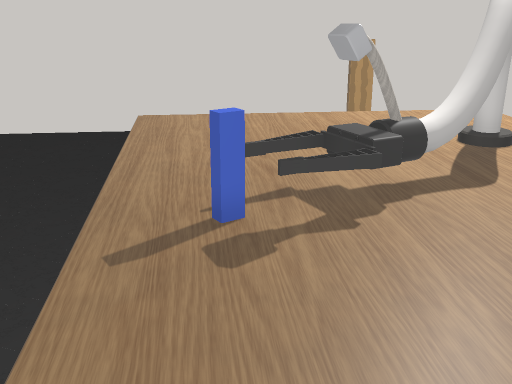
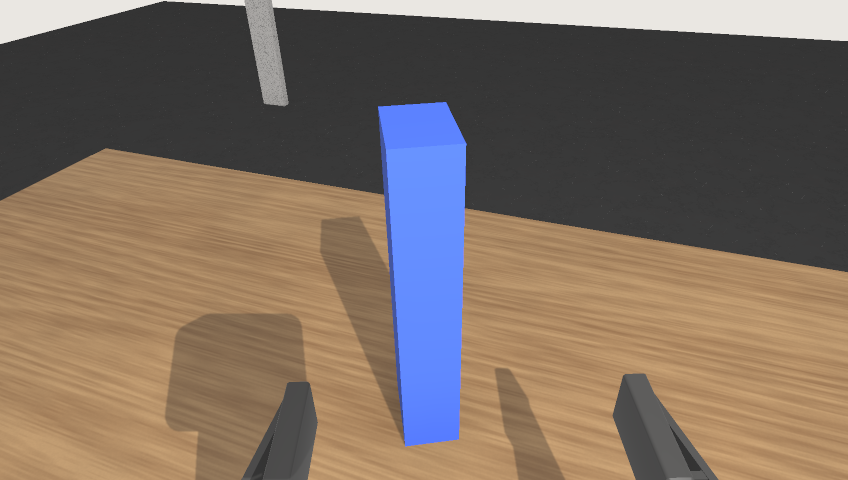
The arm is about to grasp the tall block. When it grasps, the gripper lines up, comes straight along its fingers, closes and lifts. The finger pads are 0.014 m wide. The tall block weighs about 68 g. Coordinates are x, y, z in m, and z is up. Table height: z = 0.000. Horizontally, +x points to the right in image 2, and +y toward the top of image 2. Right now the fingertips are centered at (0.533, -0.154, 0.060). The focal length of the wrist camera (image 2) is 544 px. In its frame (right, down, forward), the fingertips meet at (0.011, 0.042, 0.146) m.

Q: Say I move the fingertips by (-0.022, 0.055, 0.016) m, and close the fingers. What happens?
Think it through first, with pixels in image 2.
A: Open fingertips: (271, 239) and (512, 234)
Their height above the table: 0.076 m
Way in: clear.
The fingers overlap it by 0.027 m from their tips.
Width at the pads: 0.022 m
Once gripped, the pads press on it head-on.
Weight: about 68 g
Center of mass: (423, 292)
The pads can hold that.
Answer: It's held firmly, and lifts cleanly.

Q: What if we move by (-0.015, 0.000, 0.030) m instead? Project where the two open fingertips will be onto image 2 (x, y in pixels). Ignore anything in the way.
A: (233, 319) and (574, 311)

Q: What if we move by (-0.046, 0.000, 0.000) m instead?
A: (142, 404) and (444, 397)

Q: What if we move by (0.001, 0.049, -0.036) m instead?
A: (350, 361) and (564, 356)
